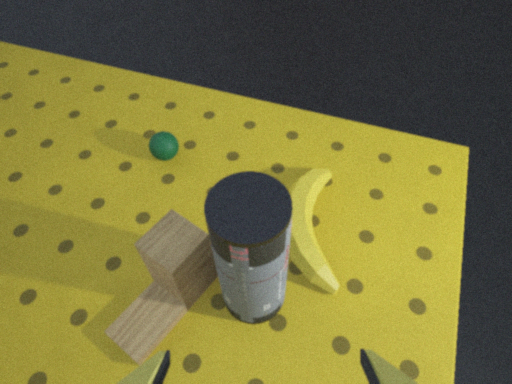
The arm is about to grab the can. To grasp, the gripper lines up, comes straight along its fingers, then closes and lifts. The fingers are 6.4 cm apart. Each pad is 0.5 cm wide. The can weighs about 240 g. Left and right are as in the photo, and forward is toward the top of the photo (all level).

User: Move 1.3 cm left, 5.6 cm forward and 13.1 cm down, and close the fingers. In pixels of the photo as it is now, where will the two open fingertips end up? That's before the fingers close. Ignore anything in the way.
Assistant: (199, 322) and (292, 321)

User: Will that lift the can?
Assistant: No

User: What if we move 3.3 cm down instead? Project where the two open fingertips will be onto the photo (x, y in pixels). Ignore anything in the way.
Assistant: (186, 378) and (344, 377)

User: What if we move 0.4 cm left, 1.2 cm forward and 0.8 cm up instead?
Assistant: (159, 314) and (347, 313)

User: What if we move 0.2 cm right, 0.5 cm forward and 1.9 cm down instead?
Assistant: (187, 355) and (353, 354)

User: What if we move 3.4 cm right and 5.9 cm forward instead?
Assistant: (267, 211) and (417, 209)

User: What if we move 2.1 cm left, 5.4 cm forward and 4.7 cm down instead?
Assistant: (161, 271) and (284, 270)

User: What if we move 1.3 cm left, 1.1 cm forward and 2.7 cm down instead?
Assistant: (154, 347) and (310, 346)

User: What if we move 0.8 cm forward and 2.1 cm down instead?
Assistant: (183, 349) and (346, 347)
